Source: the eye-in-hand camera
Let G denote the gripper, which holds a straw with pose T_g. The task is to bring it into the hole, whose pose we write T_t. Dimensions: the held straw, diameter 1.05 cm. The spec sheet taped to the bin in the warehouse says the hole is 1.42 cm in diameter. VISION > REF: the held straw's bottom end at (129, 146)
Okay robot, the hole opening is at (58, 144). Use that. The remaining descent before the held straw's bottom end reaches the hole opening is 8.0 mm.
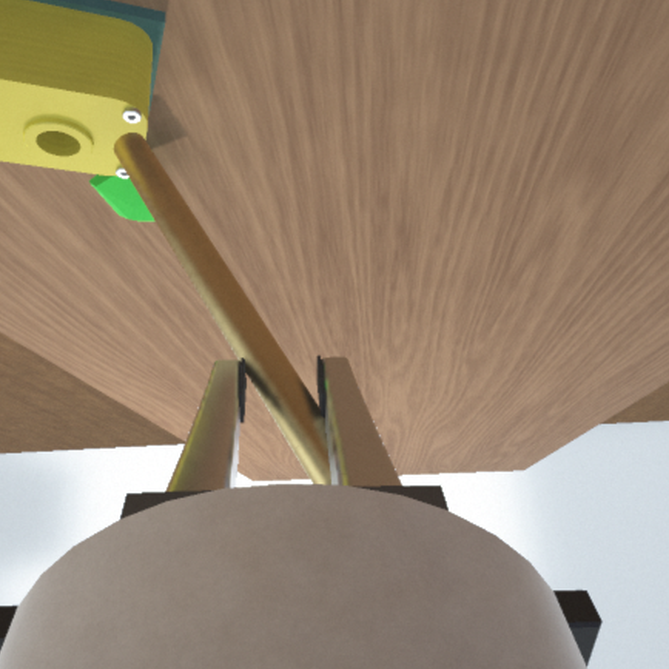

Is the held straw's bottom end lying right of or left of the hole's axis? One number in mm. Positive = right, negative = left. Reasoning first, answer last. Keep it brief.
Leading end at (129, 146), hole at (58, 144)
Gap along the axis ≈ 8.0 mm
Pushed straight in, it lands at (131, 125)
Its miss has a component of 70.6 px right
Scale that way ≈ 3.21 px/mm
Offset = 70.6 / 3.21 = 22.0 mm
Answer: 22.0

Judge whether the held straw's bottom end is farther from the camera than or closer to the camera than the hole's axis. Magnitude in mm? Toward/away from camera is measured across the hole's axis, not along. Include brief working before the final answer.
Leading end at (129, 146), hole at (58, 144)
Gap along the axis ≈ 8.0 mm
Pushed straight in, it lands at (131, 125)
Its miss has a component of 30.5 px closer to the camera
Scale that way ≈ 1.79 px/mm
Offset = 30.5 / 1.79 = 17.0 mm
Answer: closer, 17.0 mm

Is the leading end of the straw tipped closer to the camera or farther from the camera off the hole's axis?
farther
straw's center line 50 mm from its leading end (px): (196, 253)
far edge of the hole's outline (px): (58, 155)
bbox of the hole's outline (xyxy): [35, 131, 80, 156]
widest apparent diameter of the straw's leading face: 33 px
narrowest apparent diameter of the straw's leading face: 26 px
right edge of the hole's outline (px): (80, 147)
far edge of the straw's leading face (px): (129, 159)
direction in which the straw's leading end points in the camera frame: [-0.49, -0.71, 0.51]
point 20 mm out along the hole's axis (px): (51, 195)
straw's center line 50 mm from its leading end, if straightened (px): (117, 292)
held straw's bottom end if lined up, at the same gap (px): (55, 164)
